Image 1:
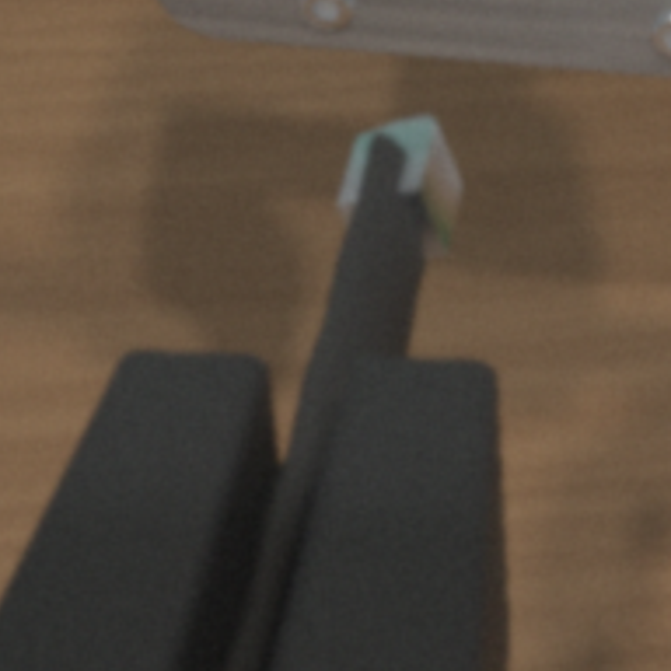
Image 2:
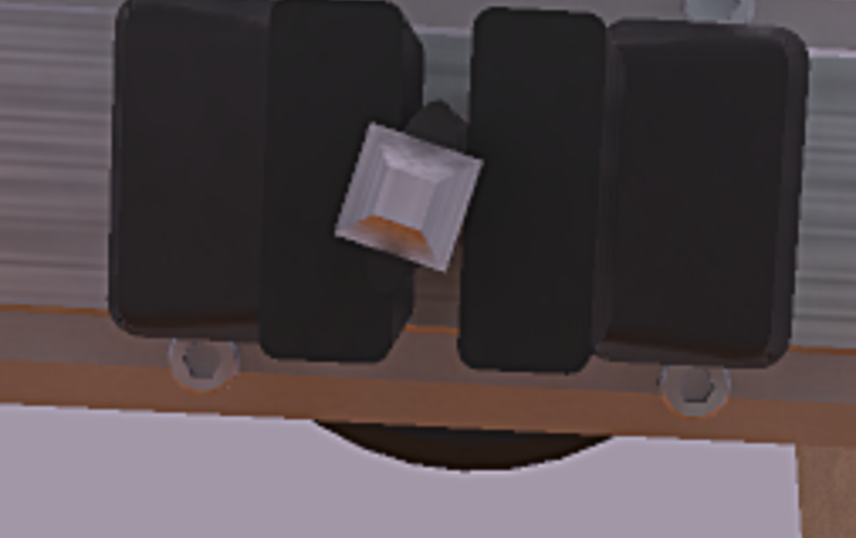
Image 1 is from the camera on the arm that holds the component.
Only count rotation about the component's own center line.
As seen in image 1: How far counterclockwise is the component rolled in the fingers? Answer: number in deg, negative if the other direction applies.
16
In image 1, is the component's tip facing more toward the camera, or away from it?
Away
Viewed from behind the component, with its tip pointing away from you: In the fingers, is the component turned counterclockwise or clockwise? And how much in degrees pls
Counterclockwise, 16°
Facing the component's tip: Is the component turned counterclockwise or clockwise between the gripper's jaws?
Clockwise
